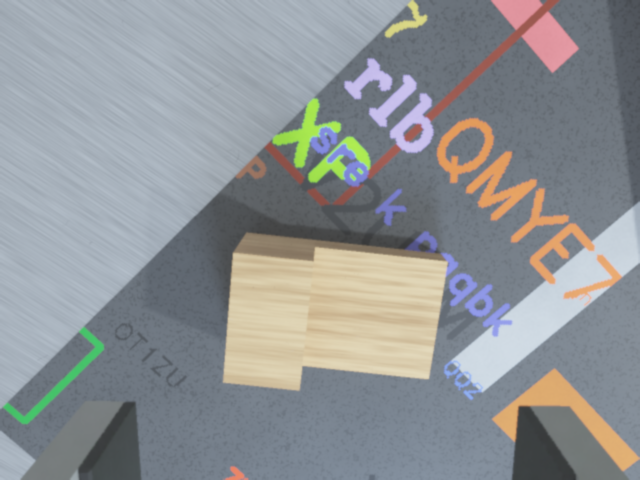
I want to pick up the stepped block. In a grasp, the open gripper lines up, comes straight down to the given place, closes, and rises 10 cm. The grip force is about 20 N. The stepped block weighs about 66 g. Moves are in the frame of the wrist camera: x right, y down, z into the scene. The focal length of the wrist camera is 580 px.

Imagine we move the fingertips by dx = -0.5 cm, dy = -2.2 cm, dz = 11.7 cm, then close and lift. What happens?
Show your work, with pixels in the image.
Open fingertips: [215, 291] and [405, 292]
Their height above the table: 2.9 cm
Way in: clear.
The fingers overlap it by 0.9 cm from their tips.
Width at the pads: 3.3 cm
Once gripped, the pads press on it head-on.
Weight: about 66 g
Center of mass: [313, 308], 2.1 cm horizontally from the middle of where it's gripped
The pads can hold that.
Answer: It's held firmly, and lifts cleanly.

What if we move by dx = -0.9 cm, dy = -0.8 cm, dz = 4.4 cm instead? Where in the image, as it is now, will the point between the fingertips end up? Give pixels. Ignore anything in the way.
[291, 363]

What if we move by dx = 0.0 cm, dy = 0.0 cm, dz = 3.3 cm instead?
[324, 402]

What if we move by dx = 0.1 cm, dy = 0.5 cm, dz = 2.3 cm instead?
[330, 434]

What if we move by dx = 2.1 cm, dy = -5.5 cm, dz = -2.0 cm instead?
[447, 171]

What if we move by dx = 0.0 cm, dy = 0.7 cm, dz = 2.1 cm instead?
[324, 444]

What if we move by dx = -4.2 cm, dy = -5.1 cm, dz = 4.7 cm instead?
[178, 213]

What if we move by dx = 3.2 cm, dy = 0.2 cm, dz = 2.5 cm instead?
[449, 420]
